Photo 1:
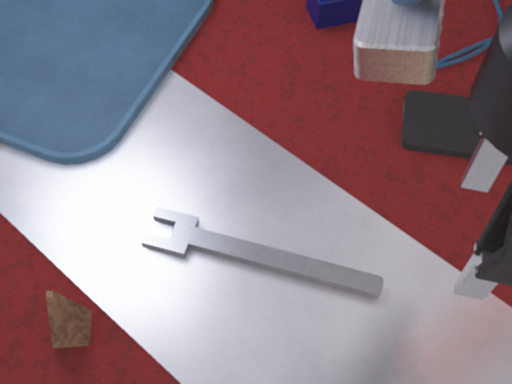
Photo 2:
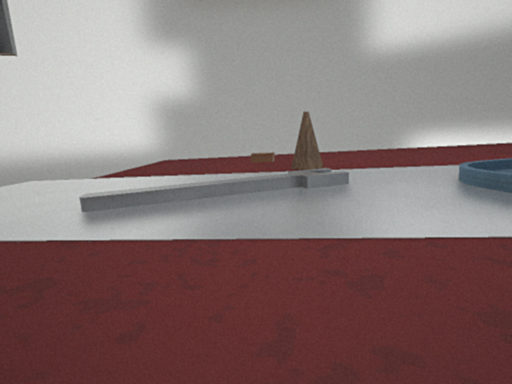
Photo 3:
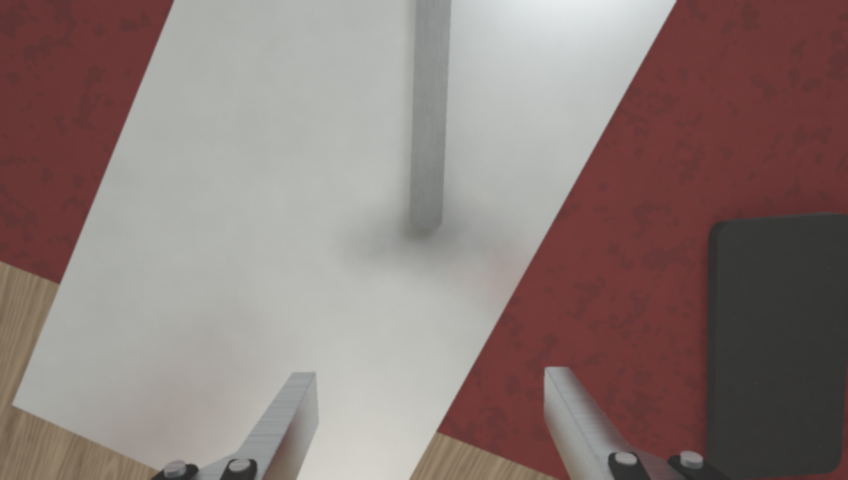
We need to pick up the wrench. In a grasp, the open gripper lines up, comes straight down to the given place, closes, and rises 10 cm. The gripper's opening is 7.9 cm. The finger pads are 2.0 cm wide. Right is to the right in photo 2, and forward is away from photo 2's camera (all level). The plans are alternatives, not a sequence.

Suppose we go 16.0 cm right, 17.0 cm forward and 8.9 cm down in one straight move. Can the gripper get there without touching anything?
Yes.

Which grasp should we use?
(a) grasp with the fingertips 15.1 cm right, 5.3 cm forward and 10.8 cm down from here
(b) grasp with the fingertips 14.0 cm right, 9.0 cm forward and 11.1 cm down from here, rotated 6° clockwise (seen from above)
(a)

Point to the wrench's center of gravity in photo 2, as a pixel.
(237, 186)

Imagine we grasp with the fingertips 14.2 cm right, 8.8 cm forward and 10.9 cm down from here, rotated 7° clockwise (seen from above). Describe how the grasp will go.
A finger hits the wrench on the way in.

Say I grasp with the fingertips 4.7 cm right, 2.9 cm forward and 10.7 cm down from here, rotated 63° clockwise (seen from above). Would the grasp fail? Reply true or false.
true

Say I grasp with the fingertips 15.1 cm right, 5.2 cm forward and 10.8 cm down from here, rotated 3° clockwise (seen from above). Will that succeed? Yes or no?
Yes

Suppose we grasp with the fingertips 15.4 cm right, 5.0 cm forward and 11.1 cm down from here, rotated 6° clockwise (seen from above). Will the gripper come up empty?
No.
